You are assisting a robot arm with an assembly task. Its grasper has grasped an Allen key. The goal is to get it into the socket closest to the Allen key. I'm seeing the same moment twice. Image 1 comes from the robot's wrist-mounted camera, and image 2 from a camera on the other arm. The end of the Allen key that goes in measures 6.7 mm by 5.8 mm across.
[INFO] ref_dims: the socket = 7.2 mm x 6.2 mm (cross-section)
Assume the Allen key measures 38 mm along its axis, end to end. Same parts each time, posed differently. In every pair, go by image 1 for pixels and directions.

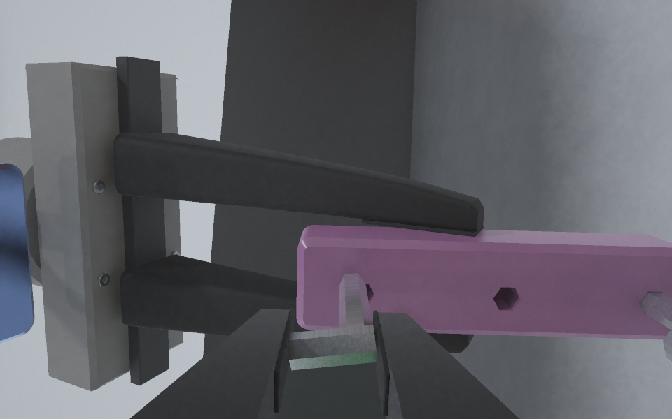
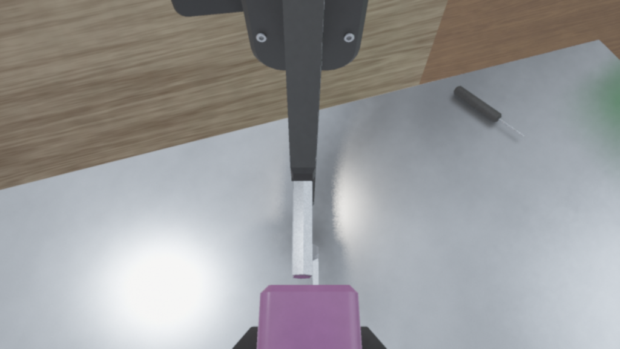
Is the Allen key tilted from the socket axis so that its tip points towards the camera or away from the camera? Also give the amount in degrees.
0°

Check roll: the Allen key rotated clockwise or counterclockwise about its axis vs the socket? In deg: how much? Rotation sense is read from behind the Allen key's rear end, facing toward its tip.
Counterclockwise, 8°

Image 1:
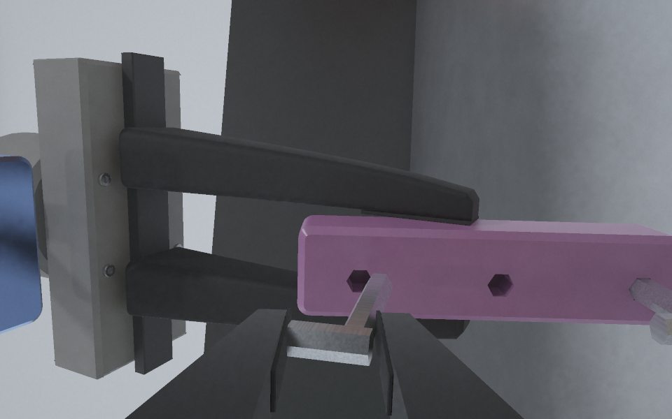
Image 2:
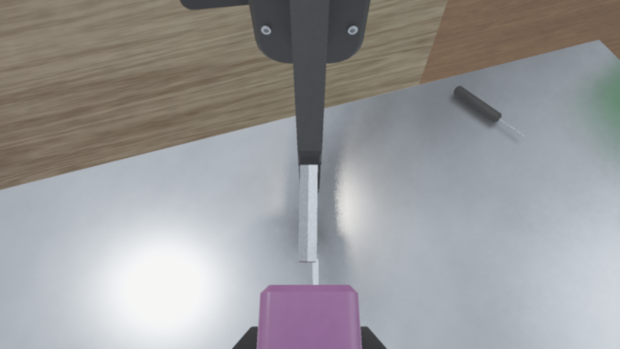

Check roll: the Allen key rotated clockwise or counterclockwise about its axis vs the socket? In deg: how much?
Counterclockwise, 1°
